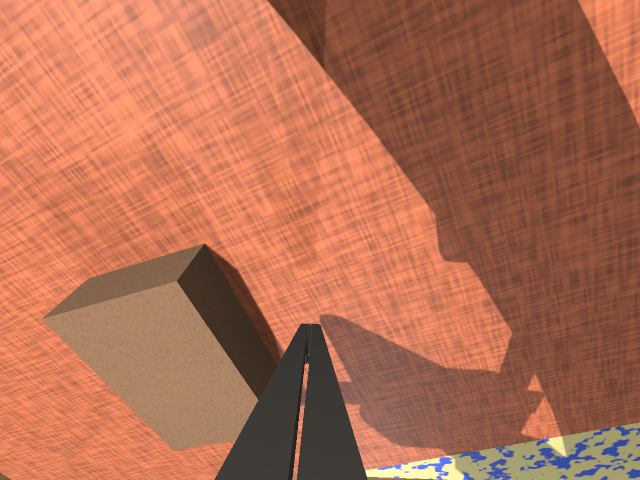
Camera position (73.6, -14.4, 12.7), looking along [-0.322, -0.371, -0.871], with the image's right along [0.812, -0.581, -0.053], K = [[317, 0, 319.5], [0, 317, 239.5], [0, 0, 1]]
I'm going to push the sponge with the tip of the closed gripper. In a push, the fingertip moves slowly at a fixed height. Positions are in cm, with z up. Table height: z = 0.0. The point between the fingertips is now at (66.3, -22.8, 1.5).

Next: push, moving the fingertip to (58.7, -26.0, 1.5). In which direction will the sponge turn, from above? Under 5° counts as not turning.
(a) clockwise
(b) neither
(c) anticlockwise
a
